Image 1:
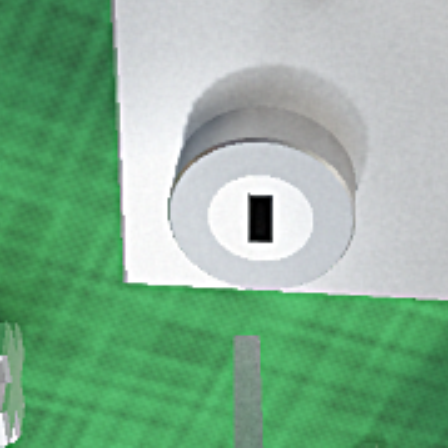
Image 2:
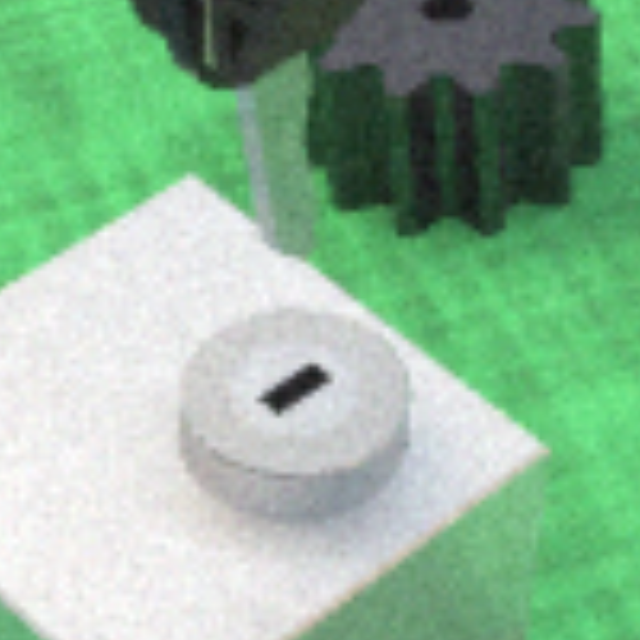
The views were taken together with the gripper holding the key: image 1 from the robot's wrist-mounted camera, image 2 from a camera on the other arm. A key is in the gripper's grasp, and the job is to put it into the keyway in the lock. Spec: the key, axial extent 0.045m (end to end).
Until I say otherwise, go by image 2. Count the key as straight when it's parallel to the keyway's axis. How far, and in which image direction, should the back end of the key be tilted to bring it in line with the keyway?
8° to the right
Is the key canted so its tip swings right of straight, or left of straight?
Right
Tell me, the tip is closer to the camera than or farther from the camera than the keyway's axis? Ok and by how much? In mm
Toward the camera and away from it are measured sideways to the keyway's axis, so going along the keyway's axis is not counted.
0.2 mm closer
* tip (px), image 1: [246, 343]
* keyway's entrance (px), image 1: [260, 218]
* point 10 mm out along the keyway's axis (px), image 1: [254, 277]
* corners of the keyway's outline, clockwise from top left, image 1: [247, 192], [274, 194], [273, 243], [247, 242]
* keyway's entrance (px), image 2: [295, 388]
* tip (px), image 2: [299, 249]
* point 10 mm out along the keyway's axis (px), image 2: [298, 320]
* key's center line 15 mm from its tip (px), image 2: [281, 137]
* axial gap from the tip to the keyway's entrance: 20.1 mm
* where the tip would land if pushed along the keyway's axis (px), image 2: [293, 390]
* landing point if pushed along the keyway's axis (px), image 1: [260, 217]
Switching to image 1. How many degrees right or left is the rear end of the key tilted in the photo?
5° right.
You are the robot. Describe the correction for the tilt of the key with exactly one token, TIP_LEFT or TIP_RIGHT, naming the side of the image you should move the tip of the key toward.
TIP_RIGHT
